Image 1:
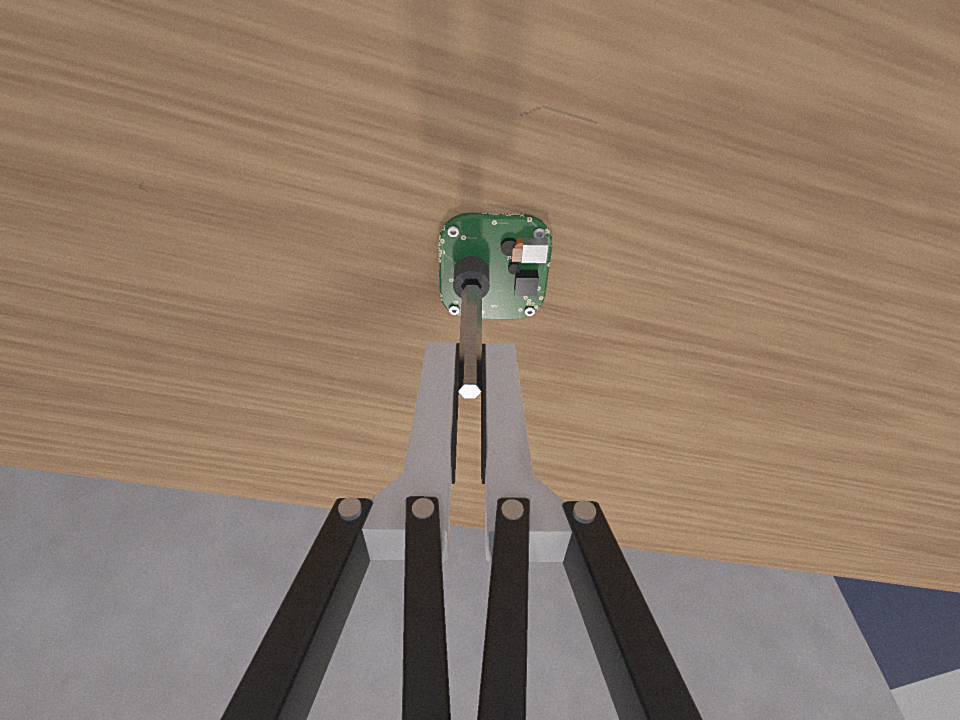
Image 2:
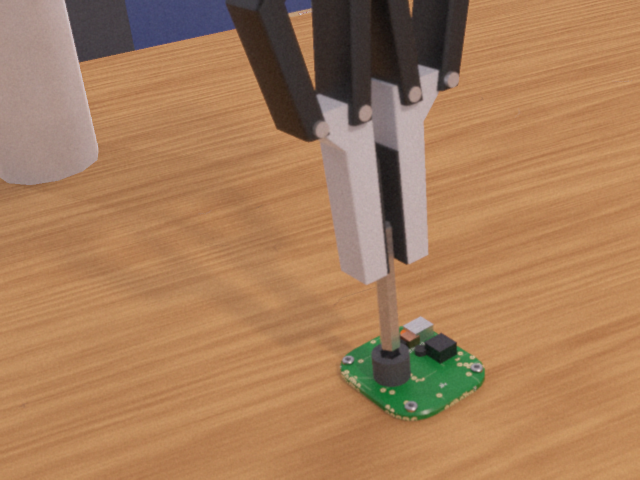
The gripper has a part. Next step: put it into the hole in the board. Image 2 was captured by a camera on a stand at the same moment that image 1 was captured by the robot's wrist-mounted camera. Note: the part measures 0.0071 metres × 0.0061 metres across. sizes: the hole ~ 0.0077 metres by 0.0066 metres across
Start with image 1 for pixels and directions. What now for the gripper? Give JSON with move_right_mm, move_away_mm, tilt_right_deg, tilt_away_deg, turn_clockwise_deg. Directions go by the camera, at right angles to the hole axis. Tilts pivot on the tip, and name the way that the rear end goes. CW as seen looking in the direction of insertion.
{"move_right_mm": -0.2, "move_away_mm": -0.1, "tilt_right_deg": 0, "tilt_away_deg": 0, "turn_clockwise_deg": 0}
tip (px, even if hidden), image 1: [471, 291]
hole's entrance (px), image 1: [471, 286]
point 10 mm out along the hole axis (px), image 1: [471, 303]
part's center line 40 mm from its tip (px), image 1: [470, 373]
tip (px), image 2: [390, 345]
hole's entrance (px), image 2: [390, 352]
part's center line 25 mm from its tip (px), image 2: [385, 283]
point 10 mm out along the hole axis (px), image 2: [388, 328]
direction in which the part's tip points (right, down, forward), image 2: [0.10, 0.87, 0.49]
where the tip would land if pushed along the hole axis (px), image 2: [391, 352]
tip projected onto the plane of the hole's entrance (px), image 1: [471, 286]
